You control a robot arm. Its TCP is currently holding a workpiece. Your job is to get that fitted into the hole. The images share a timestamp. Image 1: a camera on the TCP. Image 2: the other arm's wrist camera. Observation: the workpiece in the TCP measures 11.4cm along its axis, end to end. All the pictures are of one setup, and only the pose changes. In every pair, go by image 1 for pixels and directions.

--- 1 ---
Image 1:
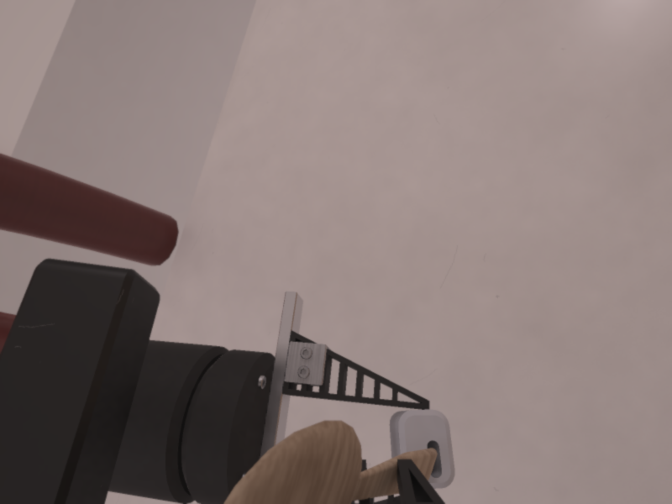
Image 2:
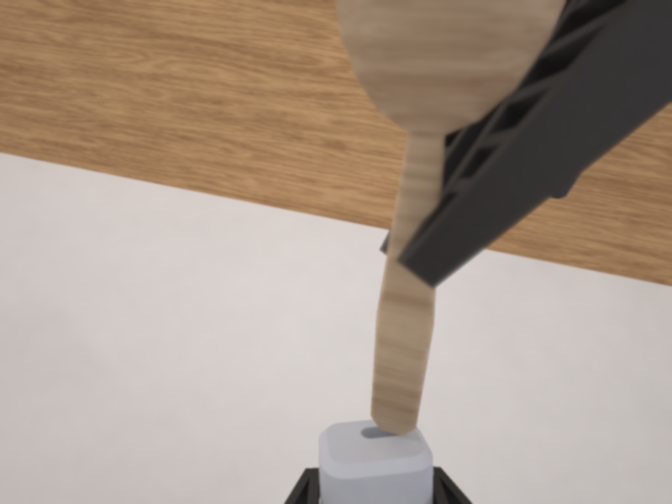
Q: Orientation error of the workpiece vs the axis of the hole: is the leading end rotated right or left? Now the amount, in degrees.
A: 24 degrees right

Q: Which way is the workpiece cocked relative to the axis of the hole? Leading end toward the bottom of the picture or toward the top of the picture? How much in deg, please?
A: 2 degrees down

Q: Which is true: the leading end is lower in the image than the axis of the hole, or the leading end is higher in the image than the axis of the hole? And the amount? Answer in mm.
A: 1.4 mm lower

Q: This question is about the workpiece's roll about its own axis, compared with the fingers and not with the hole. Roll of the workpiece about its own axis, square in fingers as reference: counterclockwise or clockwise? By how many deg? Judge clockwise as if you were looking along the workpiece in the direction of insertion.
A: 27 degrees clockwise

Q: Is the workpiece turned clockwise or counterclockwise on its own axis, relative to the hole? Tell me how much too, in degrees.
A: 26 degrees clockwise
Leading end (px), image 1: [431, 463]
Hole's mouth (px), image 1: [434, 458]

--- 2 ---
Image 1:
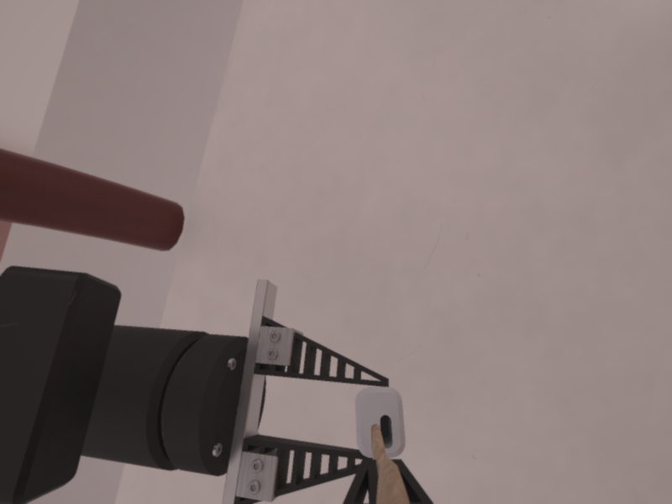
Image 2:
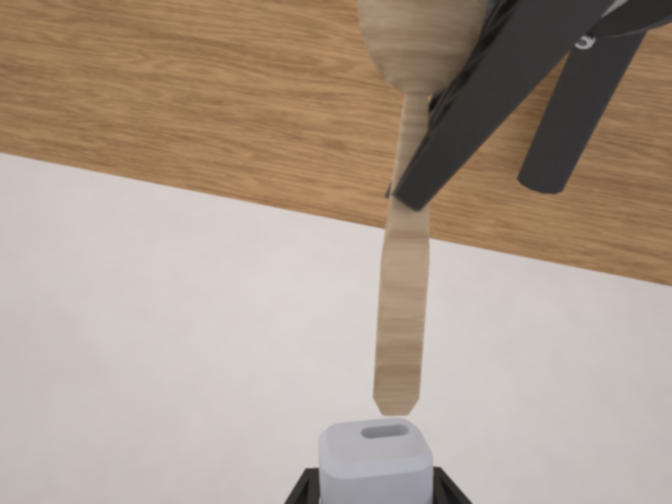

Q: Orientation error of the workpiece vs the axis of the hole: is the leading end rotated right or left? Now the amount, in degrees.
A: 2 degrees left

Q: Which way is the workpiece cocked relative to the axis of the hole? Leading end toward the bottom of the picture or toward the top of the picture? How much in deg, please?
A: 4 degrees up

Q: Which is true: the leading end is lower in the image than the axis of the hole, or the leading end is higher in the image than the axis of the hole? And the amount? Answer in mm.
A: 1.5 mm lower

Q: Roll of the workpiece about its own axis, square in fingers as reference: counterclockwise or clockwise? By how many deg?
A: 0 degrees

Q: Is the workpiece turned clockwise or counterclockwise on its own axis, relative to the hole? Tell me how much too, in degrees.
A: 0 degrees
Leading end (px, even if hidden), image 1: [375, 437]
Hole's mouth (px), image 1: [386, 431]

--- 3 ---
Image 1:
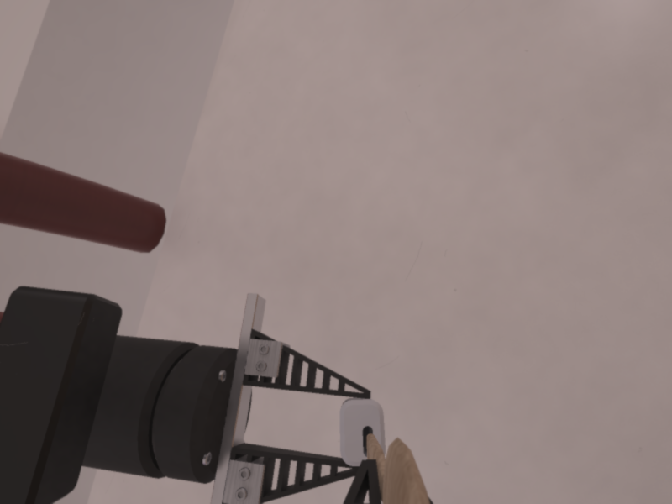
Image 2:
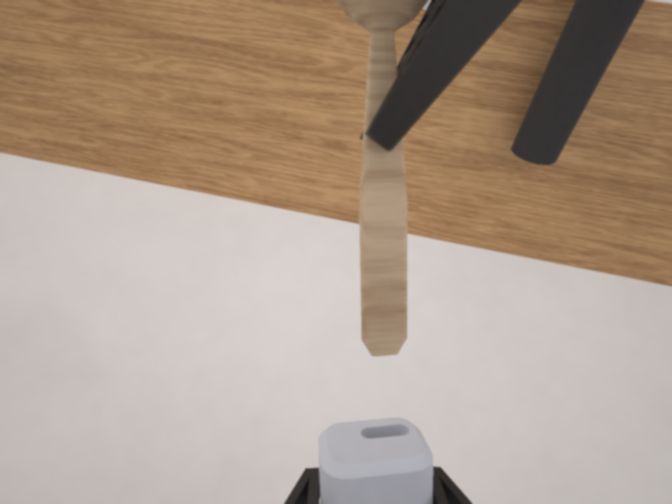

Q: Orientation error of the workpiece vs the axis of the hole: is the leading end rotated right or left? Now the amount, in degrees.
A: 0 degrees

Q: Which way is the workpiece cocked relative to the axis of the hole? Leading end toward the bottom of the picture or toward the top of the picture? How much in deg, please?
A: 0 degrees

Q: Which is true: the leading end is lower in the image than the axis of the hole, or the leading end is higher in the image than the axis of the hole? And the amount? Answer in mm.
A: 0.0 mm

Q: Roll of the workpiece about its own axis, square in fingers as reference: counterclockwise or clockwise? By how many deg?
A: 0 degrees

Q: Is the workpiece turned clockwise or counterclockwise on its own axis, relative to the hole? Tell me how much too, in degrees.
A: 0 degrees
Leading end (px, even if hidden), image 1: [370, 448]
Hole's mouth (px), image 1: [368, 441]
